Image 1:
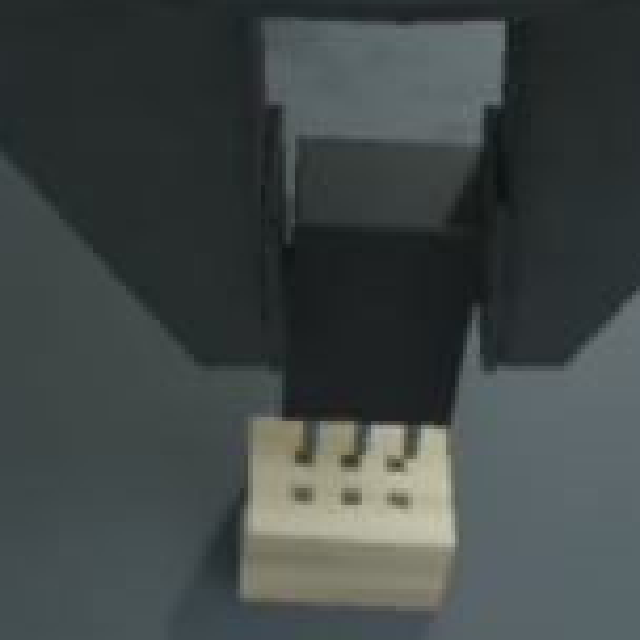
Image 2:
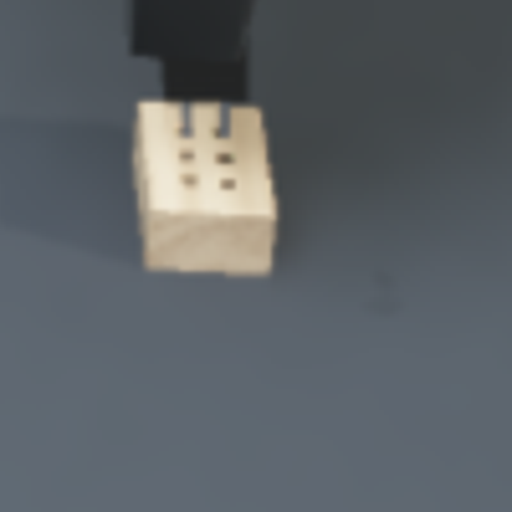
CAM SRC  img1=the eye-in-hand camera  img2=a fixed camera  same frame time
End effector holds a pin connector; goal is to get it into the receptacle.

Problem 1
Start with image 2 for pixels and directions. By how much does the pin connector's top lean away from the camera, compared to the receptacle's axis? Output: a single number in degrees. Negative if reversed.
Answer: 2
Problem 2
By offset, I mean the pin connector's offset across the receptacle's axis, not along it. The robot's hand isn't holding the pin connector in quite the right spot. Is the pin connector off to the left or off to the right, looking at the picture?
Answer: It's off to the left.
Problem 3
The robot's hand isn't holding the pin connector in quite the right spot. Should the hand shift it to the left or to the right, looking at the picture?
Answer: It should shift it to the right.
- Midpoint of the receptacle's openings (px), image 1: (350, 477)
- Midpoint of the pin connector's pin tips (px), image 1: (358, 431)
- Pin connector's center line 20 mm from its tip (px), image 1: (375, 300)
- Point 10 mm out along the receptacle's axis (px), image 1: (361, 415)
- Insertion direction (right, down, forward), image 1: [-0.12, 0.73, 0.68]
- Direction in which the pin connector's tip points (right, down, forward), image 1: [-0.08, 0.67, 0.74]
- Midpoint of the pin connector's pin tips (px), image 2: (203, 110)
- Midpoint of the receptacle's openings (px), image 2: (205, 156)
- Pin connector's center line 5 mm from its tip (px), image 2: (202, 83)
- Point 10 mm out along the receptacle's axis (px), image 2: (210, 104)
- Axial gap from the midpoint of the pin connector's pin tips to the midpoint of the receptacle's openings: 8.6 mm
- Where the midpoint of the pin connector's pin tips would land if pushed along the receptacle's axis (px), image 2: (198, 155)
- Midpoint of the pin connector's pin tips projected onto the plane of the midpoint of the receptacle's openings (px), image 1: (349, 484)
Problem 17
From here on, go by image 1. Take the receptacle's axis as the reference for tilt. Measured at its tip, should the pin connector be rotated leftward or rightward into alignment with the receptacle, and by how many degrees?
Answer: Leftward, 2°
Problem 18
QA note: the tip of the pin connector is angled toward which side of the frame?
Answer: Right
